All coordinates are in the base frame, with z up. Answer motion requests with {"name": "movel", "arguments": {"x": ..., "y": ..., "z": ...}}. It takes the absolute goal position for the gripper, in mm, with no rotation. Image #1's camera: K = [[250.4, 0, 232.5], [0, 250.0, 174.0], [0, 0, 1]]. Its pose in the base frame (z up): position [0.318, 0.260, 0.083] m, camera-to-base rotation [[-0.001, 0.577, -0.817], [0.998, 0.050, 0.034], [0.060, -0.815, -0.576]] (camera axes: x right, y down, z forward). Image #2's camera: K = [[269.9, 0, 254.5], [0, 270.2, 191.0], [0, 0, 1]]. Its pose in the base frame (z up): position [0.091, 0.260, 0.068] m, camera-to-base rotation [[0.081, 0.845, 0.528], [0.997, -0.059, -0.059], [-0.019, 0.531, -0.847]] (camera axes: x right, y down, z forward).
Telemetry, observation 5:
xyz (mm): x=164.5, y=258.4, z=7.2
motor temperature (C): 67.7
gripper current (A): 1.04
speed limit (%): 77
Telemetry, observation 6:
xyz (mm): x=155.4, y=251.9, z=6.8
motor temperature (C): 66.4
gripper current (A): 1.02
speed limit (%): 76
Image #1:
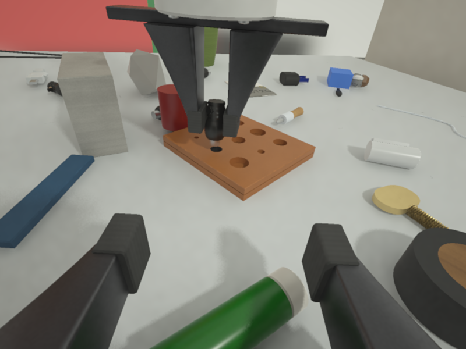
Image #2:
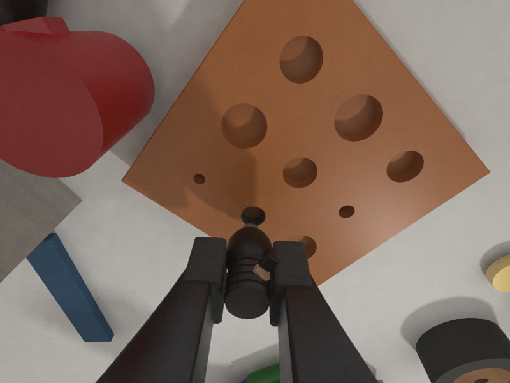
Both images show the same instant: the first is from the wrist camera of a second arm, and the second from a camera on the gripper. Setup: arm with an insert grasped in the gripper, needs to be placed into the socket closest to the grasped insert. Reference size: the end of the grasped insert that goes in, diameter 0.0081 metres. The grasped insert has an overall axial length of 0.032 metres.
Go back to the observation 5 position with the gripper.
{"name": "movel", "arguments": {"x": 164.5, "y": 258.4, "z": 7.2}}
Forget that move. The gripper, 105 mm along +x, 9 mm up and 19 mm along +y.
{"name": "movel", "arguments": {"x": 260.4, "y": 270.9, "z": 15.8}}
